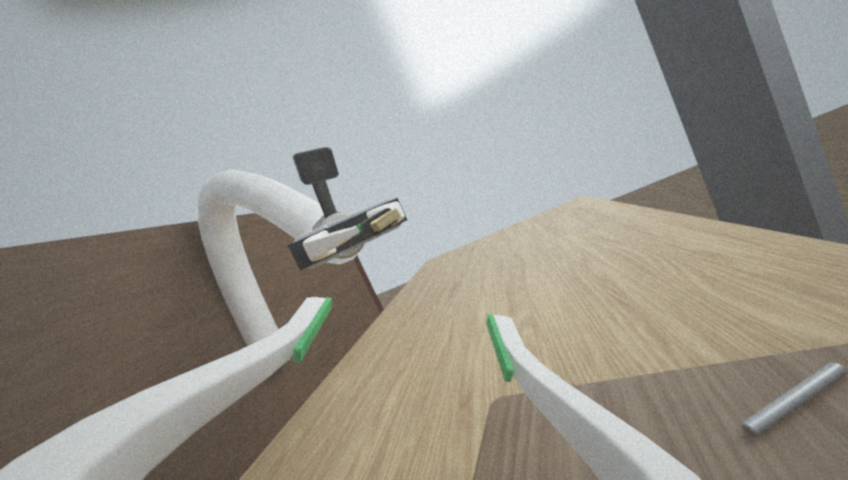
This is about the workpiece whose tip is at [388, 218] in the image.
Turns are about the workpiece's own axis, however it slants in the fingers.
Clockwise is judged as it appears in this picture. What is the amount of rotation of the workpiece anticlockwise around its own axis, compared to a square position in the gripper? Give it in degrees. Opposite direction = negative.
+9
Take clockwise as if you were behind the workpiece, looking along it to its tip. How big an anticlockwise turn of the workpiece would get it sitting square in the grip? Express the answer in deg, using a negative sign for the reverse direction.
+9
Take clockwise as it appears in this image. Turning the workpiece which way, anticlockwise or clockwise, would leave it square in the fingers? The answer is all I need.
clockwise
